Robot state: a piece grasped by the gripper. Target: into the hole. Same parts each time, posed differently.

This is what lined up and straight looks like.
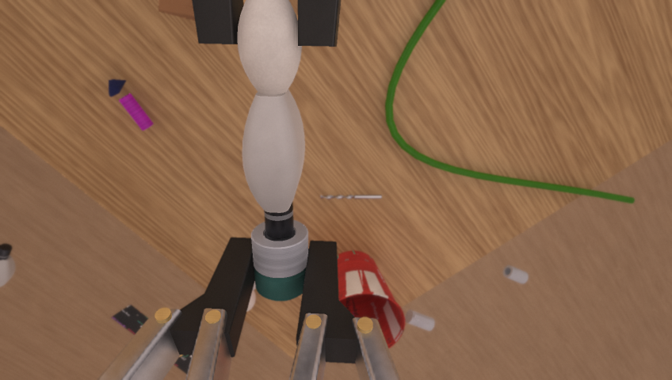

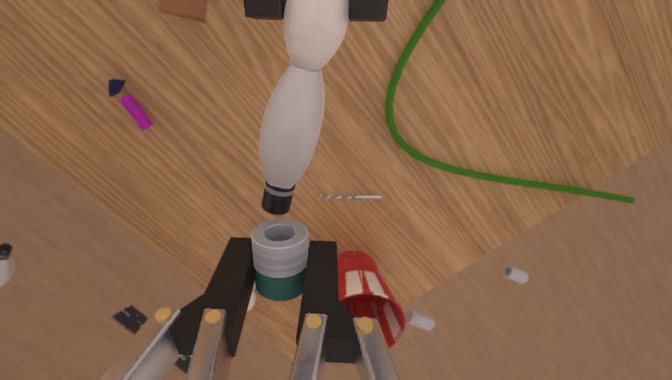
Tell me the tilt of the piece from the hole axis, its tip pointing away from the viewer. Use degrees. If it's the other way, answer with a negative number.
2
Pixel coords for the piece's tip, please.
(275, 207)
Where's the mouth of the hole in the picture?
(279, 232)
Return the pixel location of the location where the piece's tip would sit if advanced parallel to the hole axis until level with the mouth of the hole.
(276, 229)

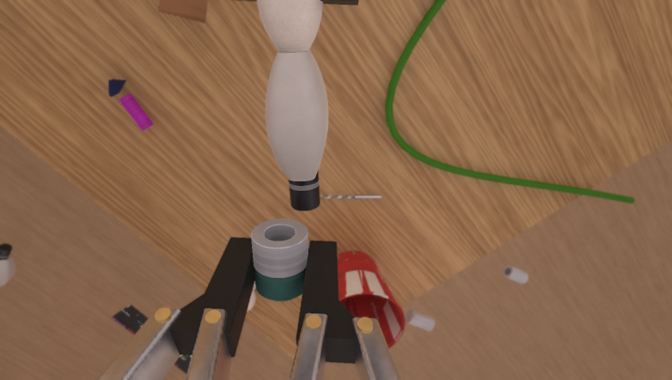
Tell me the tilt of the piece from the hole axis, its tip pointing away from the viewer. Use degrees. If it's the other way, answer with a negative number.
-3
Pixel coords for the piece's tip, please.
(305, 204)
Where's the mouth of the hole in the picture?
(279, 232)
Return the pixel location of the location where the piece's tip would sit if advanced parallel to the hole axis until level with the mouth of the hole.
(306, 235)
